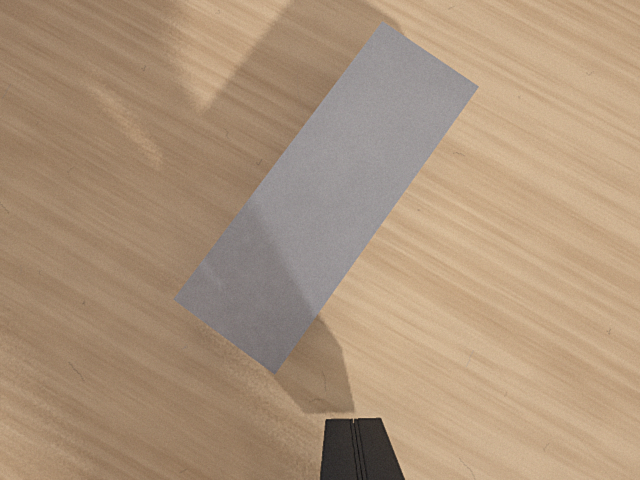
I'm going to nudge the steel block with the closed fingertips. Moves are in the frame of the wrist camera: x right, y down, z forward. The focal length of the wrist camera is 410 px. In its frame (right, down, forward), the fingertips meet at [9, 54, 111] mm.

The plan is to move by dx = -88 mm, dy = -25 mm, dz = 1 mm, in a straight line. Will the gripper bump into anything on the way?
No.
